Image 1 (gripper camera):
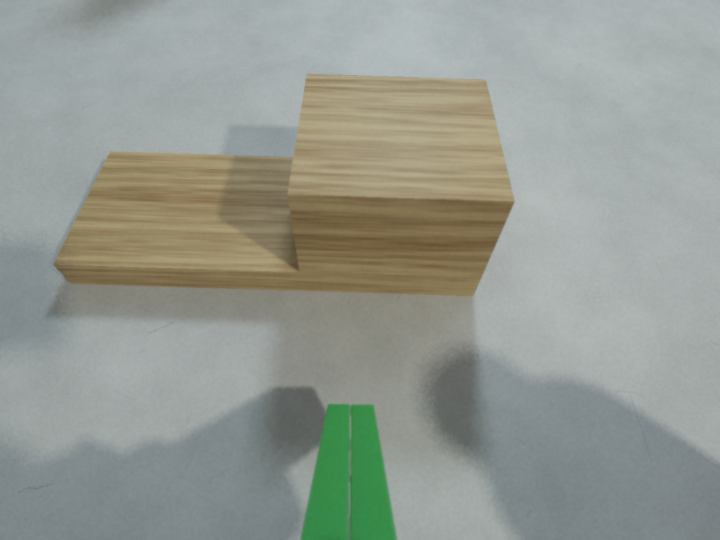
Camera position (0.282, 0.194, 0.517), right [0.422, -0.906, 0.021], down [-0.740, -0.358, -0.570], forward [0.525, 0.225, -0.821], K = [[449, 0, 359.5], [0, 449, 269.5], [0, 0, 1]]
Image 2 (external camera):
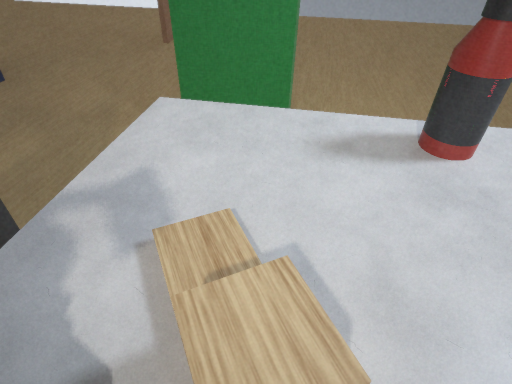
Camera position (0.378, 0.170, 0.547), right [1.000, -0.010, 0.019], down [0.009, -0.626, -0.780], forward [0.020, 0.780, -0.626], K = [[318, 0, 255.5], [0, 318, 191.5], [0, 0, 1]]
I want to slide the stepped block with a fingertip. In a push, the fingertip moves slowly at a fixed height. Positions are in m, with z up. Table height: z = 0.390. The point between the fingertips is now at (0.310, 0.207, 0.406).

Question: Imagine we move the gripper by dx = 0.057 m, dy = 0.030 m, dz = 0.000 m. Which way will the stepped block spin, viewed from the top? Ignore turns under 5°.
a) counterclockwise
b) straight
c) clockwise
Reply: b

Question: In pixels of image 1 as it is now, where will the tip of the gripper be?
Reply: (344, 222)

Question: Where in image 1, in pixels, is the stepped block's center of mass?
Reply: (341, 195)

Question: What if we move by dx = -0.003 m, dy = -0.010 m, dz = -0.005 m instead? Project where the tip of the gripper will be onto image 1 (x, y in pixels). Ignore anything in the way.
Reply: (382, 461)

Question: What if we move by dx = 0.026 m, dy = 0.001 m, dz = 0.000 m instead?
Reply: (388, 337)

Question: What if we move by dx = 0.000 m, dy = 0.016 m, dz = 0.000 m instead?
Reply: (292, 397)

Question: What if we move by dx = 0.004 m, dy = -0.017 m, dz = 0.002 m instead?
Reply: (421, 438)
